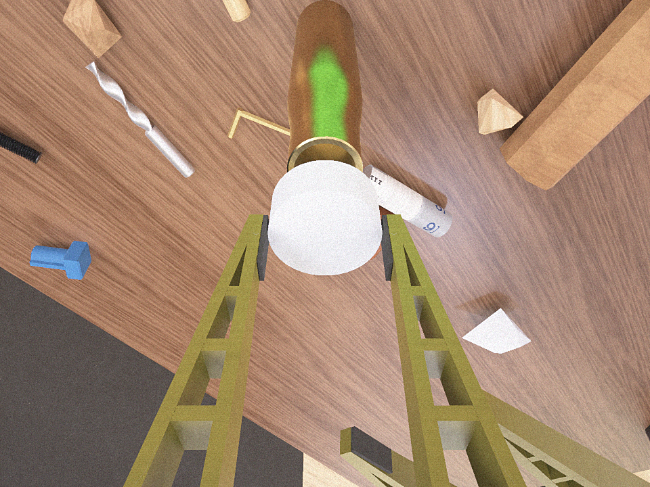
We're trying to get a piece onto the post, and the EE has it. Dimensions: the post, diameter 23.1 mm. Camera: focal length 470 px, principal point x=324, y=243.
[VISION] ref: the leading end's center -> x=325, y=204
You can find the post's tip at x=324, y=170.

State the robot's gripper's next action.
It's lined up and straight, so slide it straight on.

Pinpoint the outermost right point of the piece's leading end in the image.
x=377, y=204

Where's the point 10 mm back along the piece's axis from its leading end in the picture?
x=325, y=228

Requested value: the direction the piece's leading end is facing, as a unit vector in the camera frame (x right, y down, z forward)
[0.00, -0.68, 0.73]

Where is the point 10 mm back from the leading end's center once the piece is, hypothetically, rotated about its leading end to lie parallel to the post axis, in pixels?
x=325, y=228

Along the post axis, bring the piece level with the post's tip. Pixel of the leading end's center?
x=325, y=171
